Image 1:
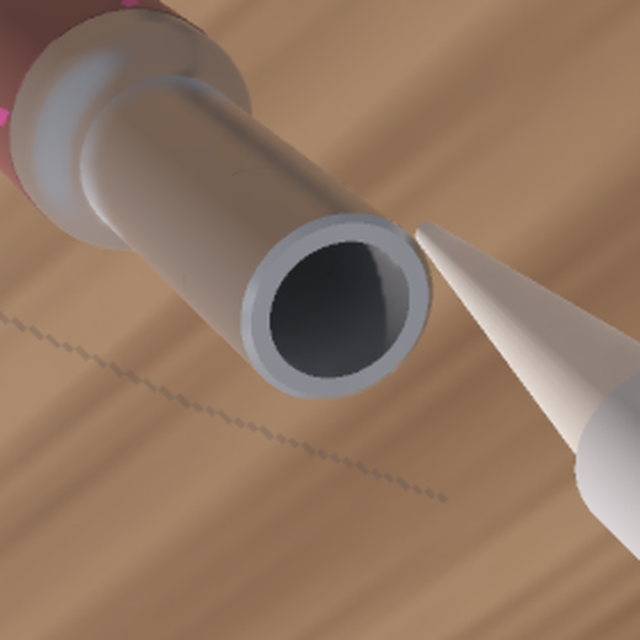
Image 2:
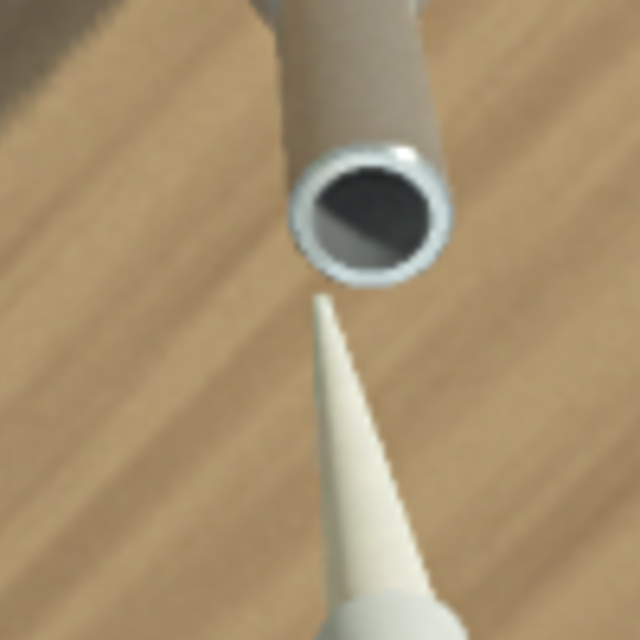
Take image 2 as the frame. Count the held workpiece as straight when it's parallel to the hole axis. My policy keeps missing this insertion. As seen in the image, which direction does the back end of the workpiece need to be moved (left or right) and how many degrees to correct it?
Left, 4 degrees

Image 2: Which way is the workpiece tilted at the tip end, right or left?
Left

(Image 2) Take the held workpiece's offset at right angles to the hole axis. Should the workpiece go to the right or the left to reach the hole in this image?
The right

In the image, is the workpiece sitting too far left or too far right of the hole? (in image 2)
Left

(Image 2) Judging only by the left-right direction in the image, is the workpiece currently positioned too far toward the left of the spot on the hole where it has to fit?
Yes

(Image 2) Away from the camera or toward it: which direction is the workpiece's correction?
Toward the camera.
